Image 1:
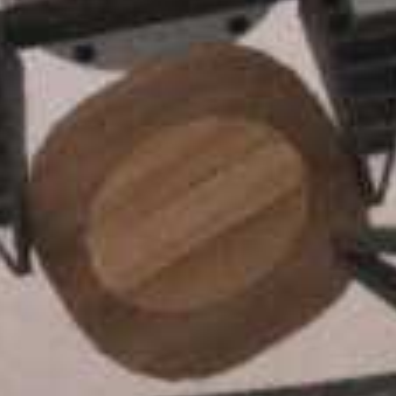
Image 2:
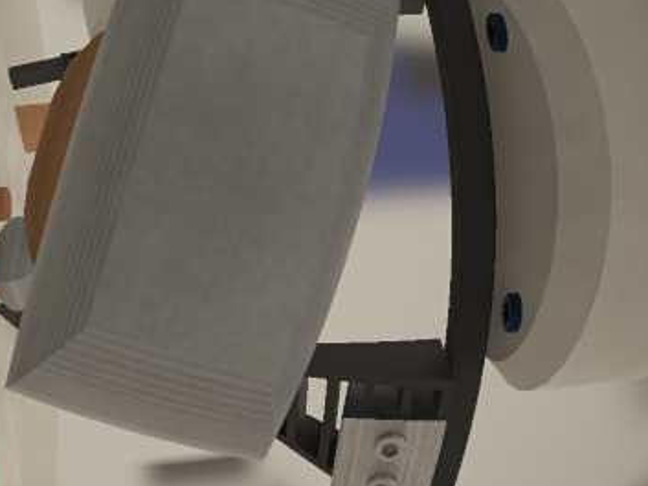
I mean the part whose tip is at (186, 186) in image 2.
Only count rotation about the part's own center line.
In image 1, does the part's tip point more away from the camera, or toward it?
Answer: Toward
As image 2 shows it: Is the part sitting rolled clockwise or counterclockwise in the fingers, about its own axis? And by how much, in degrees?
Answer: 20 degrees clockwise
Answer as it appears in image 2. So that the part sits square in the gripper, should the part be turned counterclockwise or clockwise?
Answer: Counterclockwise
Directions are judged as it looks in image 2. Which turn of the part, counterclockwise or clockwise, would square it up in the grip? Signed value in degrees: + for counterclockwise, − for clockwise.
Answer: 20
